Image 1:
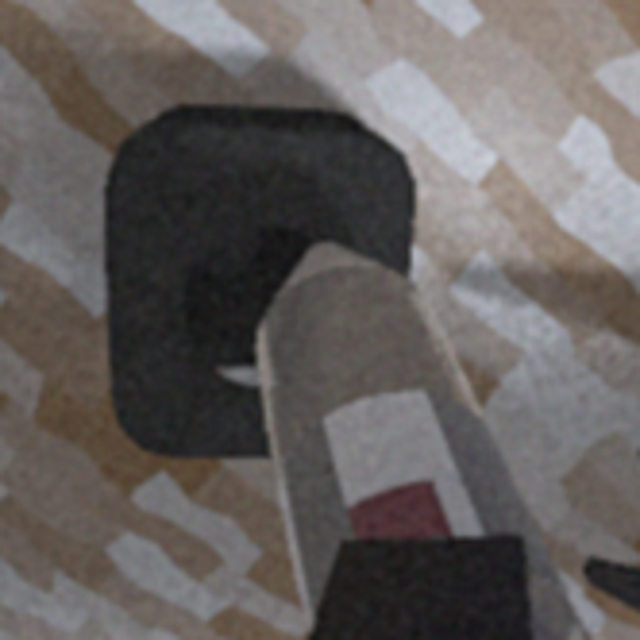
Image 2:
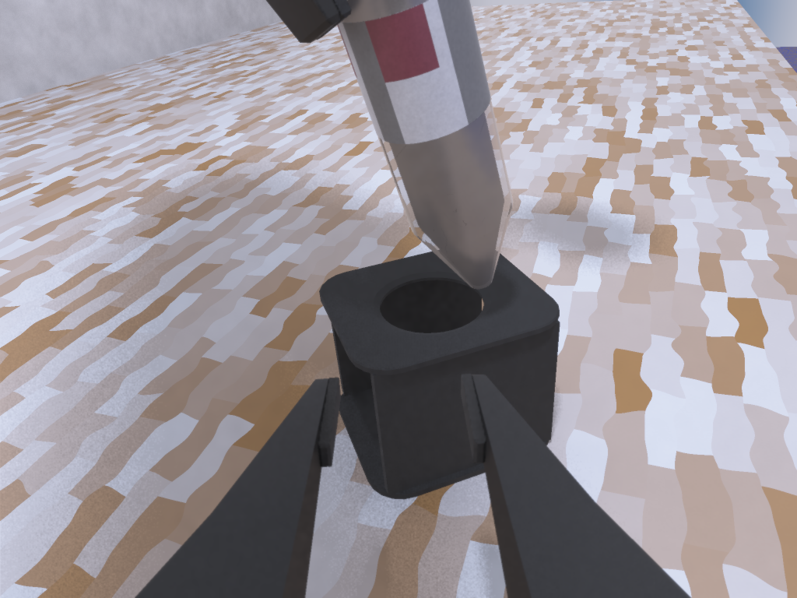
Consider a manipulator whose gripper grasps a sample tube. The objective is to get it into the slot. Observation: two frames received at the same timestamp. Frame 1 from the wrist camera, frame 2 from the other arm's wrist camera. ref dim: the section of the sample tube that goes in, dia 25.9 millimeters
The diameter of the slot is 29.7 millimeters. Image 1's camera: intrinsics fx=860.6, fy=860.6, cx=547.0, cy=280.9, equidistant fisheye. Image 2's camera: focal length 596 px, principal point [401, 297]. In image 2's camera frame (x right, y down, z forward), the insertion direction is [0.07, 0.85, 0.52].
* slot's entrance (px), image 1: [267, 311]
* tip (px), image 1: [324, 260]
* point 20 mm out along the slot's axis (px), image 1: [271, 352]
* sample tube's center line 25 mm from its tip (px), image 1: [350, 352]
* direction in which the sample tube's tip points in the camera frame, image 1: [-0.35, -0.52, 0.77]
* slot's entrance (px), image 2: [431, 300]
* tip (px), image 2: [480, 281]
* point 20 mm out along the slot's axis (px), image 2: [427, 237]
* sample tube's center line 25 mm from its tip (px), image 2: [458, 205]
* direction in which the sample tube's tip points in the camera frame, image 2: [0.30, 0.72, 0.63]
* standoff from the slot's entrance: 8 mm
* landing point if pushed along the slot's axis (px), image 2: [480, 305]
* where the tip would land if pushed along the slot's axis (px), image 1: [320, 248]

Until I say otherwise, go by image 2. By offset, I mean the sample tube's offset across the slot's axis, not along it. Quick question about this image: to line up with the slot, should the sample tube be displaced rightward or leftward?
It should be displaced leftward.

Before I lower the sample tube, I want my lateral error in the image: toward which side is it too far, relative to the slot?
The right.

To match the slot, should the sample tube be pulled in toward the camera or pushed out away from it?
Pushed out

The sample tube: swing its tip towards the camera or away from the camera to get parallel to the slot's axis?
towards

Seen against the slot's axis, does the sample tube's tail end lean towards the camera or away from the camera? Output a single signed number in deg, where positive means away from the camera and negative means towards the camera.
-10

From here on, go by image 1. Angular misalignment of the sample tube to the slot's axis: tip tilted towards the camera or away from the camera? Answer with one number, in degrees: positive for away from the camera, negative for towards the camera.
-16

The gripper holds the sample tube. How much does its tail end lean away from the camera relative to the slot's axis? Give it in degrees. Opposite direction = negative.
16

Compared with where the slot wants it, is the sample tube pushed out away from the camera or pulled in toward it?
Pulled in
